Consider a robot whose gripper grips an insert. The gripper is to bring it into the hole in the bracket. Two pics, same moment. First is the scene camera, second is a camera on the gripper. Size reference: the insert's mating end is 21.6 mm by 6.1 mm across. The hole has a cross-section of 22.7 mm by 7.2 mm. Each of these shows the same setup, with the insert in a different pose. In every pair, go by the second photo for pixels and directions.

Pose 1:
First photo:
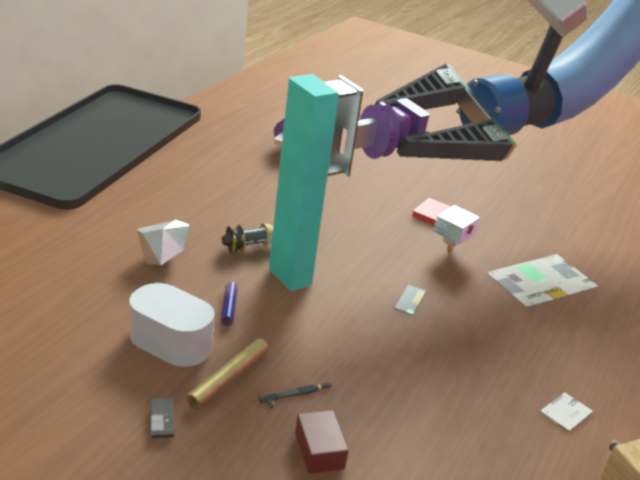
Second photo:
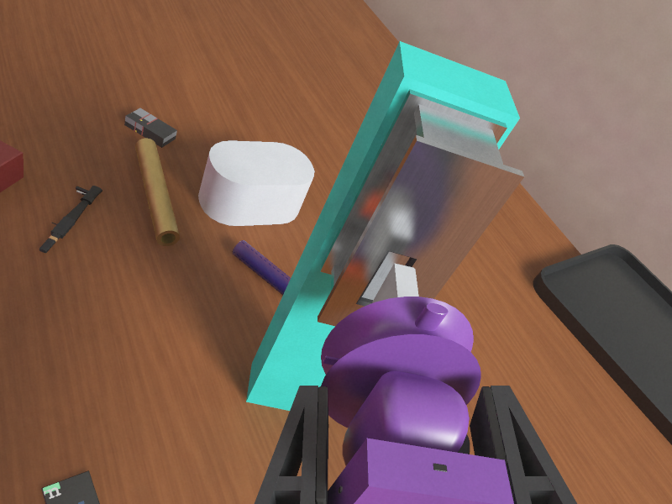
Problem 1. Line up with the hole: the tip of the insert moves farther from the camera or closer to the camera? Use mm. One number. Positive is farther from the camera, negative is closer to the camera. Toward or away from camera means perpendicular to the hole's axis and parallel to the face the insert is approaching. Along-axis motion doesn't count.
2.9
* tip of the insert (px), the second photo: (390, 288)
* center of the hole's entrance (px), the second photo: (385, 282)
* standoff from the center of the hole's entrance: 5.4 mm

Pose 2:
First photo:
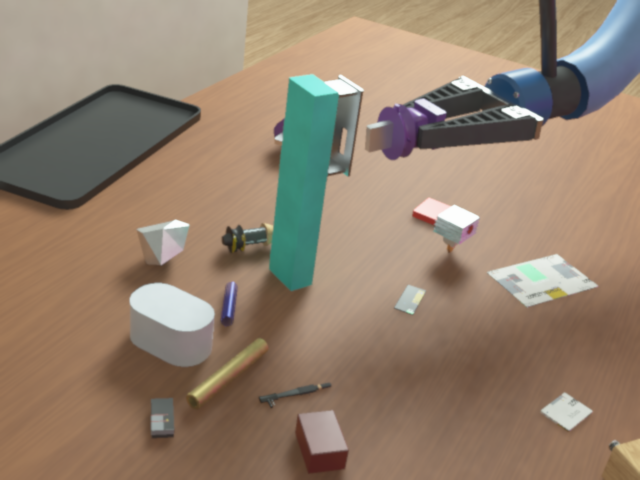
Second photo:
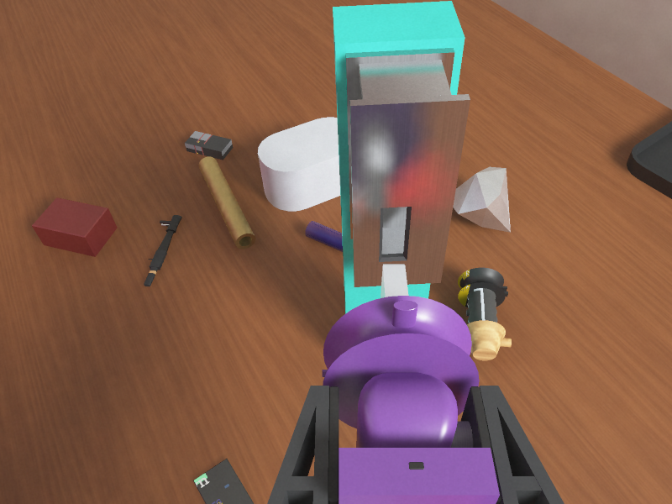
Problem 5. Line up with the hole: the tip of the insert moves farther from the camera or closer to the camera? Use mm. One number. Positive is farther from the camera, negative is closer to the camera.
-0.1
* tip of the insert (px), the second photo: (391, 288)
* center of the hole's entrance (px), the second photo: (394, 235)
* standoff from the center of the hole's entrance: 20.2 mm
